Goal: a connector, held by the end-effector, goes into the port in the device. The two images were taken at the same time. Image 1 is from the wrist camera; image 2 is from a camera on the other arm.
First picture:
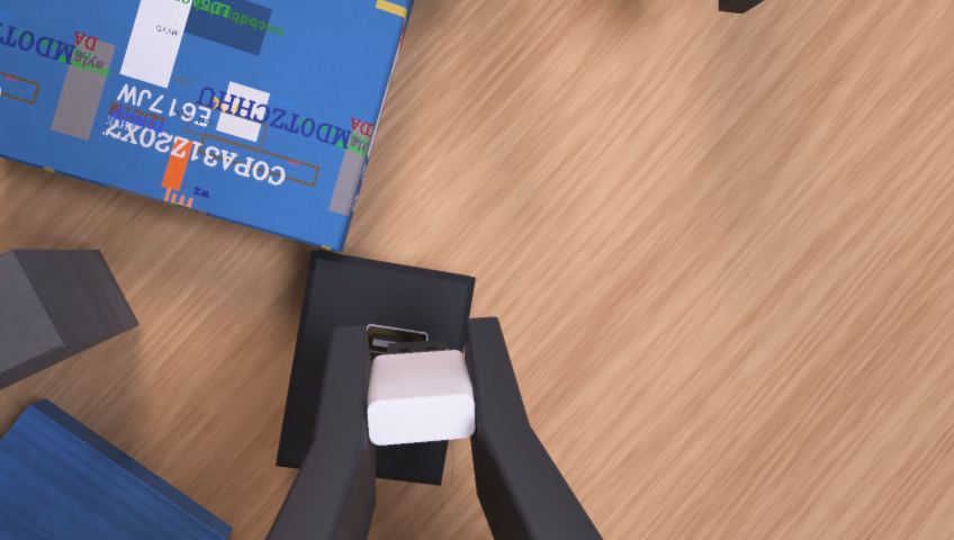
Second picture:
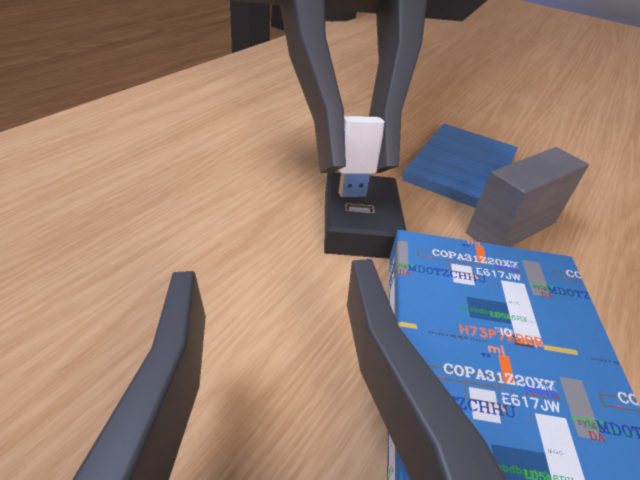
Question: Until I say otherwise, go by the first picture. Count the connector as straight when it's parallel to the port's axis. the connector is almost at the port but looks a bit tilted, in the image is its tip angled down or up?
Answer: its tip is angled up.

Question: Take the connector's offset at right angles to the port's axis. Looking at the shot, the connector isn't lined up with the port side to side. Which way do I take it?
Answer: Left

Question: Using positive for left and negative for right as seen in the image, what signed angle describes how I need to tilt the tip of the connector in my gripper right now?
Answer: 2°

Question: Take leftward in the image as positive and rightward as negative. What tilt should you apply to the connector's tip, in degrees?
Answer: 2°

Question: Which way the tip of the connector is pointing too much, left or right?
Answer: It points too much to the right.

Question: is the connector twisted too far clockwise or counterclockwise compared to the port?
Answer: counterclockwise

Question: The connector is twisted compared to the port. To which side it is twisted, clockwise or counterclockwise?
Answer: Counterclockwise

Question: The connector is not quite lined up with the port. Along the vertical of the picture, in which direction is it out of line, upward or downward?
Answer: Downward

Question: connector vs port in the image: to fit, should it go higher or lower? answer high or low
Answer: high
